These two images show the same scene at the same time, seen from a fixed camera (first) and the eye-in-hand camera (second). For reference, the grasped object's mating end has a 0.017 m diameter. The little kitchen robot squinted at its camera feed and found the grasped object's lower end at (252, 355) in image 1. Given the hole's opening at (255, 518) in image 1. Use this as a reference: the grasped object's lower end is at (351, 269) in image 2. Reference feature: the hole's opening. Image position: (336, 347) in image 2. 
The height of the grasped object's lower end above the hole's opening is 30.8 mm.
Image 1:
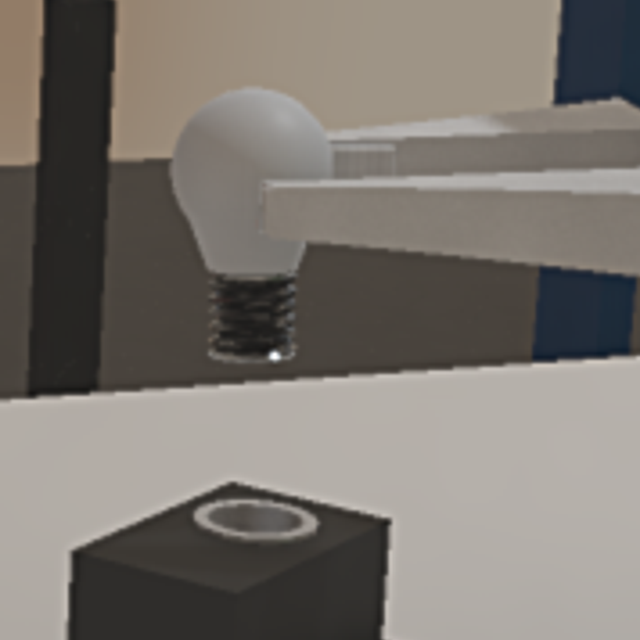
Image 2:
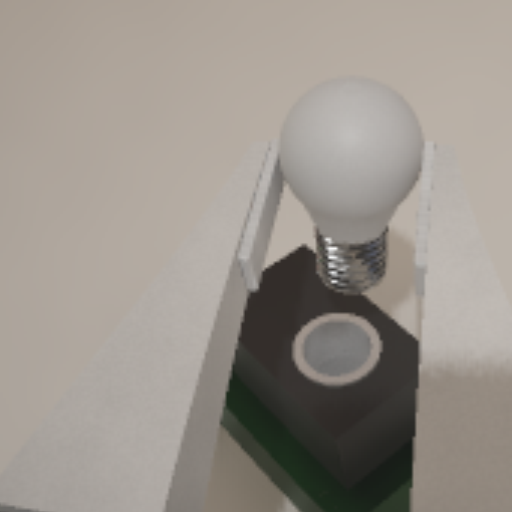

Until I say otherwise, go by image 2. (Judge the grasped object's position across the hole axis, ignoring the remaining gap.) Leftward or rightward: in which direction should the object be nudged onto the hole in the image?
Leftward
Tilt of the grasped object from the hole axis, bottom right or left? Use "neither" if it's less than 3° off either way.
left
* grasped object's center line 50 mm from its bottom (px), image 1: (252, 95)
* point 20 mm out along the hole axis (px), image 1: (261, 418)
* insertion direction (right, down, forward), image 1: [-0.02, 0.97, 0.24]
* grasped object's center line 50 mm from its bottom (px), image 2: (351, 93)
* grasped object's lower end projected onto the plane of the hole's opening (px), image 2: (362, 346)
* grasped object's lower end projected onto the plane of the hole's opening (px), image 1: (243, 507)
